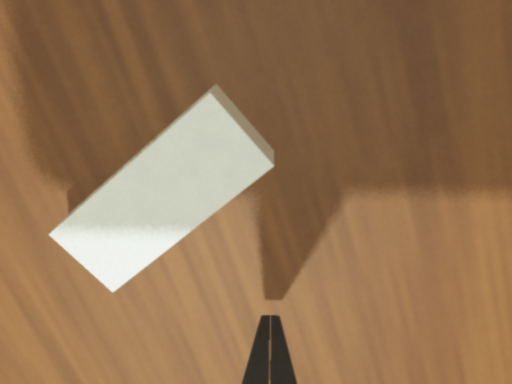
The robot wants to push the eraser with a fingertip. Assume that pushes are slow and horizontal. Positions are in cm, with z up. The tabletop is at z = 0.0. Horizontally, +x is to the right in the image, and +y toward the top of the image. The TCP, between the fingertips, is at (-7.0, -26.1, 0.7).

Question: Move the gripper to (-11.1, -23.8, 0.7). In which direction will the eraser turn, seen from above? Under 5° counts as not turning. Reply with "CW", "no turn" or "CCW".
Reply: CW

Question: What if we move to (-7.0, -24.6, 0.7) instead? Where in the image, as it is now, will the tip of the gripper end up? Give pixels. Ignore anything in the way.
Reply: (270, 277)
